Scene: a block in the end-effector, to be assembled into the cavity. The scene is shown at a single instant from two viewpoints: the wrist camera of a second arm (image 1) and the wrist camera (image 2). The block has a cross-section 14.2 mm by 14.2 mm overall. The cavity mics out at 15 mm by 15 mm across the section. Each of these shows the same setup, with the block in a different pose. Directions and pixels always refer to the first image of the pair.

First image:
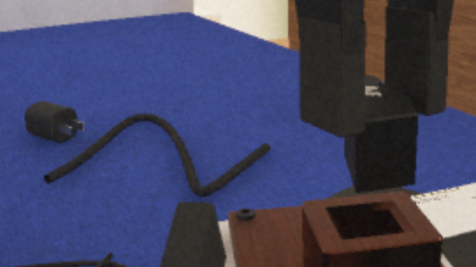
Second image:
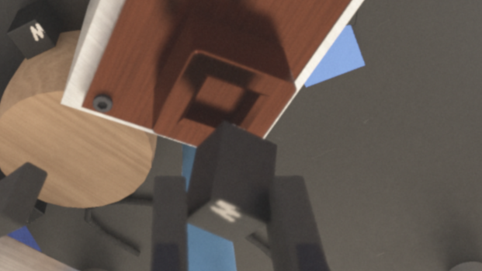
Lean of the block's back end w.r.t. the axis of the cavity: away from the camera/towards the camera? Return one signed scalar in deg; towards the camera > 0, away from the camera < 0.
17
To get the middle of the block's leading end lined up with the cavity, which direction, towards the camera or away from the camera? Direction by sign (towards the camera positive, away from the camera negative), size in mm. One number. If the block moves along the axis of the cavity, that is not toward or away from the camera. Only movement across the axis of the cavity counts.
1.2
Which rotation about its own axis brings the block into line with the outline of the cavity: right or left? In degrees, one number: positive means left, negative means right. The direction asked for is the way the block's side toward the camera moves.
-3
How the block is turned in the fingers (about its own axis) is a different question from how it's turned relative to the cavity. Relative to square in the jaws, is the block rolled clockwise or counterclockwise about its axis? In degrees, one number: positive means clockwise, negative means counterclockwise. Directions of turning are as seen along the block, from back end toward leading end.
26
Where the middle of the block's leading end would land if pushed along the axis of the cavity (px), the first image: [377, 217]
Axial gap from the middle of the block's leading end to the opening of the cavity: 12.3 mm

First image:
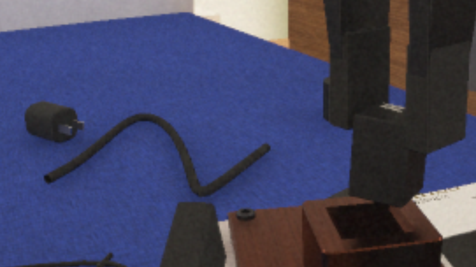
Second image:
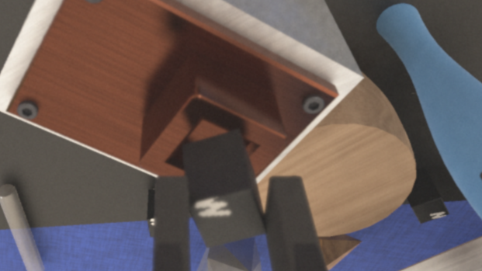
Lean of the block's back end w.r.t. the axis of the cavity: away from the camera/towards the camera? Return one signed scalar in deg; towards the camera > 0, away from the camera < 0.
-1
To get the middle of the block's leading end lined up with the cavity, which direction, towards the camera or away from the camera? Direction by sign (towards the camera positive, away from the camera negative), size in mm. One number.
2.8
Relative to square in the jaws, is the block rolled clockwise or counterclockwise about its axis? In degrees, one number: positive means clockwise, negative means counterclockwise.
-19
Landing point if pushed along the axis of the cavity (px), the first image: [385, 214]
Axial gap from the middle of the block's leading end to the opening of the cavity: 6.0 mm

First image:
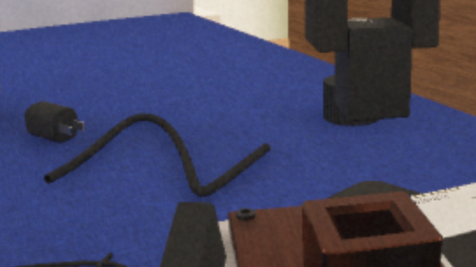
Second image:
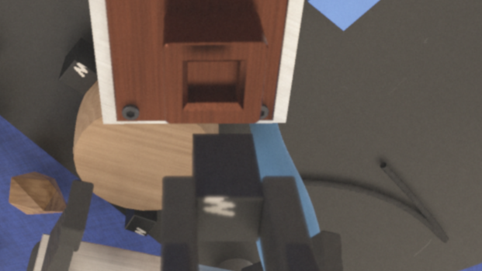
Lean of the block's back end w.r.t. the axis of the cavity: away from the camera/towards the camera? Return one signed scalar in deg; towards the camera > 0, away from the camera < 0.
0
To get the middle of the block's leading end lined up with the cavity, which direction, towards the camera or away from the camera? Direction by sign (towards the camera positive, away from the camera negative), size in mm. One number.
0.0
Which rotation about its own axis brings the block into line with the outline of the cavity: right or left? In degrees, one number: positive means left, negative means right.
0
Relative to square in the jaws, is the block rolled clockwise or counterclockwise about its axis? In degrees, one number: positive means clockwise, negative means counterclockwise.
0
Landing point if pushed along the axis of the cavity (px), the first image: [368, 219]
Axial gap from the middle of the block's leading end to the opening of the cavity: 28.1 mm

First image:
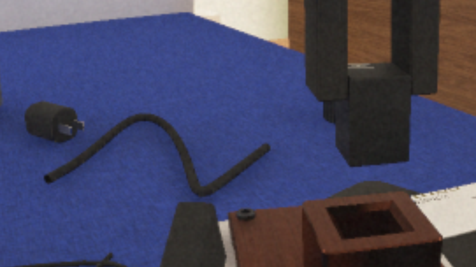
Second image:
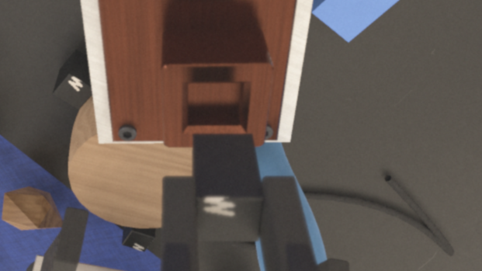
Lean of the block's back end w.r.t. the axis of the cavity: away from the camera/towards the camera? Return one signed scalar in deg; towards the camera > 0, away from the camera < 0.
0
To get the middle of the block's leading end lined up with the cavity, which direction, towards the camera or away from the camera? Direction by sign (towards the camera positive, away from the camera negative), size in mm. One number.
-0.3
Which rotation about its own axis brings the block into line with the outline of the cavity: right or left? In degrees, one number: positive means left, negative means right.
0
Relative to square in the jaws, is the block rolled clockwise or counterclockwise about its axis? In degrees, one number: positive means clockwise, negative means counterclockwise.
0
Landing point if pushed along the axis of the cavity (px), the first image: [369, 219]
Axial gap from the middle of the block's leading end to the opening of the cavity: 17.2 mm
